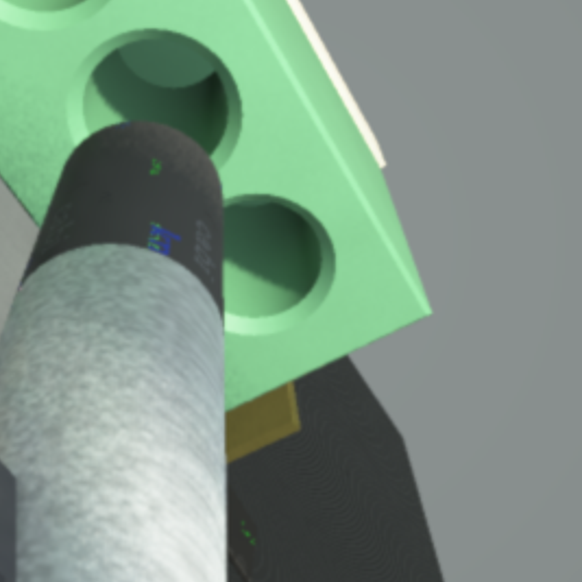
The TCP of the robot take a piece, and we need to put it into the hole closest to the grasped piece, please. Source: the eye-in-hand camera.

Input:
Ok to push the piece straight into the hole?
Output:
Yes. It's lined up and straight, so slide it straight in.
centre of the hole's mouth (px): (154, 115)
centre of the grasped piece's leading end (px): (141, 196)
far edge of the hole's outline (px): (141, 181)
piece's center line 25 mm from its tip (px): (120, 317)
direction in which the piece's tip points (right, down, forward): [-0.02, -0.46, 0.89]
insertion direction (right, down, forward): [-0.01, -0.46, 0.89]
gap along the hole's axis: 24.9 mm
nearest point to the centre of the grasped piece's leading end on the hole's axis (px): (138, 192)
